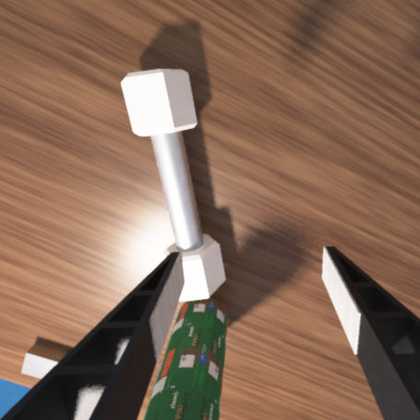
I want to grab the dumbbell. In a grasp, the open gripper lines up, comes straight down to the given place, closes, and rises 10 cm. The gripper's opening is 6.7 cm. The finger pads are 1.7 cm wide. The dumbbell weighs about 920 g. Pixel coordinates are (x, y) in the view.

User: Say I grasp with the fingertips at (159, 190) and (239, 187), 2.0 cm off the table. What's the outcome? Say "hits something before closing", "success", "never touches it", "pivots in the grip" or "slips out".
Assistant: success
